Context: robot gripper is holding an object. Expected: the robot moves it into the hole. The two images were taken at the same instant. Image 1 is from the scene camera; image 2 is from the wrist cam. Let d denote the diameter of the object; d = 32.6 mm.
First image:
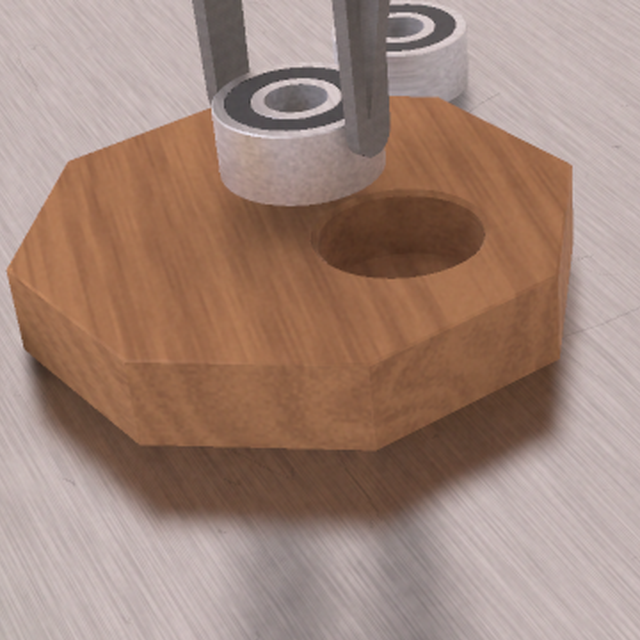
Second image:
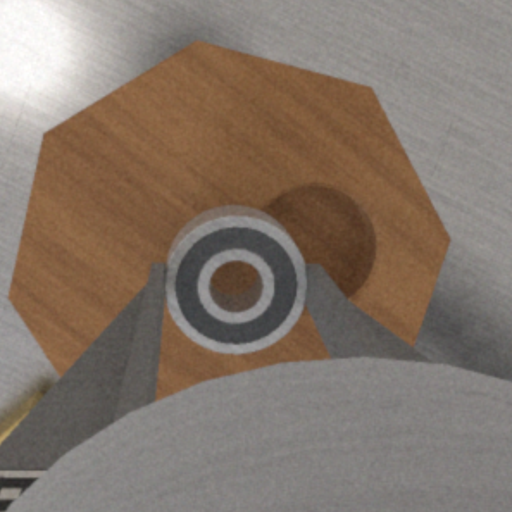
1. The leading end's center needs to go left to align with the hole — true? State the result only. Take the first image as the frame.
No
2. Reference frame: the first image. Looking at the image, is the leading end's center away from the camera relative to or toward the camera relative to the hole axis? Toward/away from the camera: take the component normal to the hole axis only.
Away
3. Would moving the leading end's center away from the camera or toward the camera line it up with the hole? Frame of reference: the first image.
Toward
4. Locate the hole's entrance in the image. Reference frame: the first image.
(400, 232)
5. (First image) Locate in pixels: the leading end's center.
(303, 165)
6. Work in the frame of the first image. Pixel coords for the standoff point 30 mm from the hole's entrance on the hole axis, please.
(389, 89)
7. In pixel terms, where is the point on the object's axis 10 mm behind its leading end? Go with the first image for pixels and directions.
(298, 118)
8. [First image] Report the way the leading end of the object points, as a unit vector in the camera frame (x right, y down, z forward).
[0.05, 0.78, 0.62]
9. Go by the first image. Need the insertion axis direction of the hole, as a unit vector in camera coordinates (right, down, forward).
[0.05, 0.78, 0.62]
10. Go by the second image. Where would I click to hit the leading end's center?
(232, 270)
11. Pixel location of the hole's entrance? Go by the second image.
(313, 250)
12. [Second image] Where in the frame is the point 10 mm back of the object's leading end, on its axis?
(235, 281)
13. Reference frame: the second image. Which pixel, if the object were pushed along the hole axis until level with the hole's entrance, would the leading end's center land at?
(230, 260)
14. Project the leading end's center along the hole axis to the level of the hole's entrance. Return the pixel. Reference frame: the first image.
(308, 210)
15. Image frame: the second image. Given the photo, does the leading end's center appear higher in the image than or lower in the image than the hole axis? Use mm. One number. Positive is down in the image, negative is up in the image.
3
